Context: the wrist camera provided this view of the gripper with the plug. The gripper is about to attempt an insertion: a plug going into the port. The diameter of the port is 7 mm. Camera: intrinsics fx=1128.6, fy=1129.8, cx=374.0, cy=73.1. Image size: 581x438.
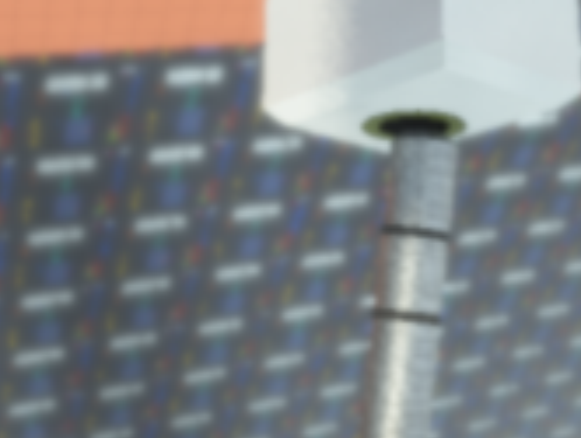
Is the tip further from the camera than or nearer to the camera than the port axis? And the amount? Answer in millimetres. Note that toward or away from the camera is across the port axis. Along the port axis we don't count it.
0.7 mm further
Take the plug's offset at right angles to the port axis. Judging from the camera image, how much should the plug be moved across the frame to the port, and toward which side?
1.1 mm toward the left
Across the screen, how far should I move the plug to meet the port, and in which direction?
1.1 mm to the left
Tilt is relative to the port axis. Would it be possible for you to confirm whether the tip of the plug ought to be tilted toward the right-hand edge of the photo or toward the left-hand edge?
It ought to be tilted toward the left-hand edge.
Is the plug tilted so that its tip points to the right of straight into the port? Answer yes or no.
yes
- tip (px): [425, 134]
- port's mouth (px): [414, 126]
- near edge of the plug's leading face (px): [425, 130]
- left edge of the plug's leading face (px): [402, 131]
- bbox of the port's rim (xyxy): [377, 114, 450, 137]
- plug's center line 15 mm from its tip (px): [408, 294]
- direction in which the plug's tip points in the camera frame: [0.11, -0.97, 0.21]
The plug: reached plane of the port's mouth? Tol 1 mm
yes
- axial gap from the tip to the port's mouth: 0.6 mm
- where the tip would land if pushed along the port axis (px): [425, 128]
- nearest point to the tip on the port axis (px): [414, 132]
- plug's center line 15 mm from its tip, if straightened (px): [428, 293]
